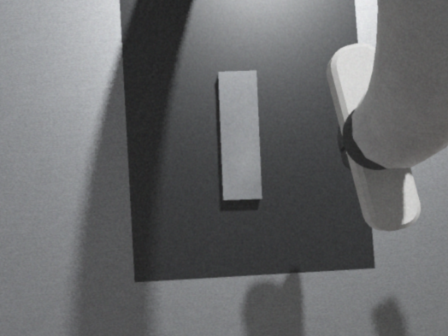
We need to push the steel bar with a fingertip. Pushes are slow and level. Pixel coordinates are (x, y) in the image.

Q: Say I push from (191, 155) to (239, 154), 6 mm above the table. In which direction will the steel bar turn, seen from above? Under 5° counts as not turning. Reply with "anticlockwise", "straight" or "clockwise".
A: anticlockwise
